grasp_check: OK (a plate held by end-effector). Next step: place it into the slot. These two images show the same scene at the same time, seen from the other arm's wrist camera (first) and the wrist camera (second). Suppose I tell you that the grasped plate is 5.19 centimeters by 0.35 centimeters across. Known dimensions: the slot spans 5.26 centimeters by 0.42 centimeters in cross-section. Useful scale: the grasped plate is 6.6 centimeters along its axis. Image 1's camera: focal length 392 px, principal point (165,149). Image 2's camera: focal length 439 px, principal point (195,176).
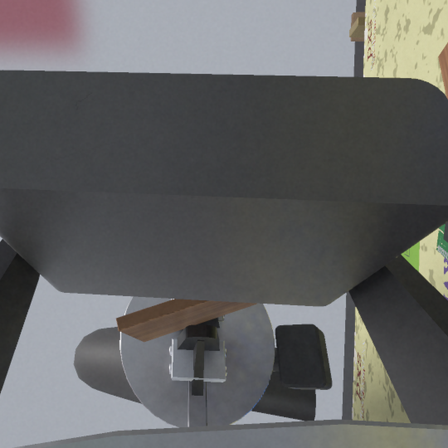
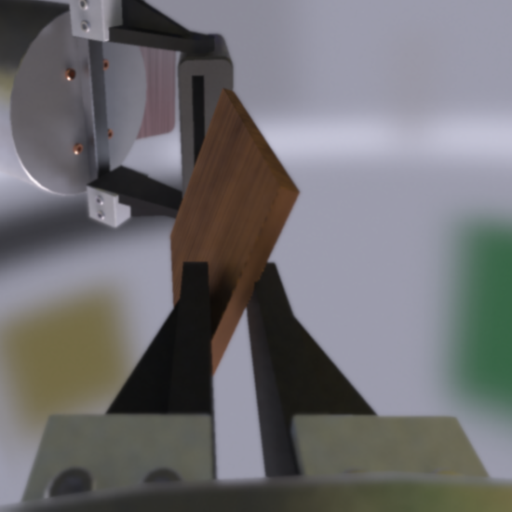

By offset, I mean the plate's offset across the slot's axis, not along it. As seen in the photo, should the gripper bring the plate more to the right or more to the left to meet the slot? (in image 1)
It should bring it more to the left.
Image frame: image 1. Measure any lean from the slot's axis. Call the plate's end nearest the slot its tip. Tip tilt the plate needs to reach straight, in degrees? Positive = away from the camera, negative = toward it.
+4.9°
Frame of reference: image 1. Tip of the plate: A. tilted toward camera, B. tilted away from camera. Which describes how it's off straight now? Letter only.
A
